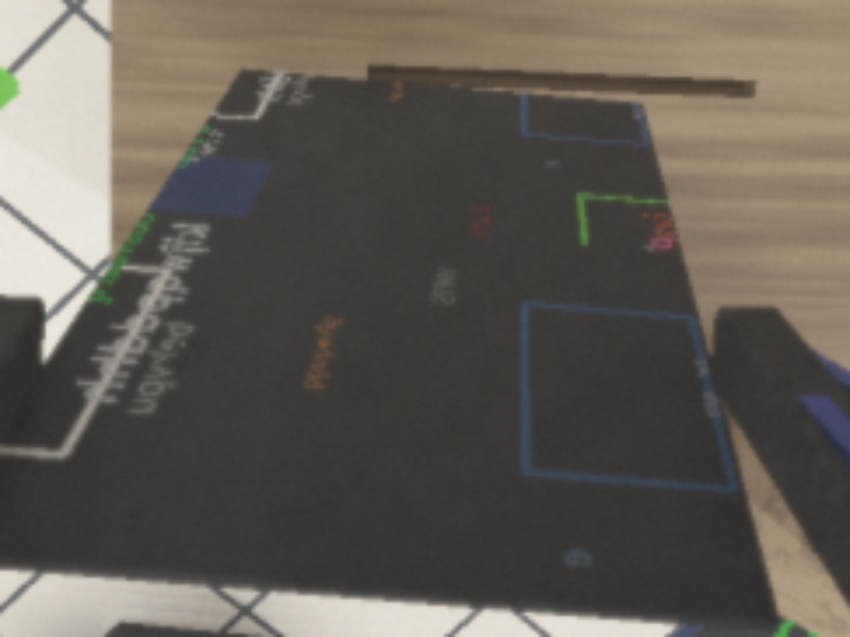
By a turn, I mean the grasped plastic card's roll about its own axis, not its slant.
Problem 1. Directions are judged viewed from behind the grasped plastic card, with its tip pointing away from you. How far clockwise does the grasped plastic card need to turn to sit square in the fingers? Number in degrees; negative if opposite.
0

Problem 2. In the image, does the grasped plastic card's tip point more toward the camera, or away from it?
away

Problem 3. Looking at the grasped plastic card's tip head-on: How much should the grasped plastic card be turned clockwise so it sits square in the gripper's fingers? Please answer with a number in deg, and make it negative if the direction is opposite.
0
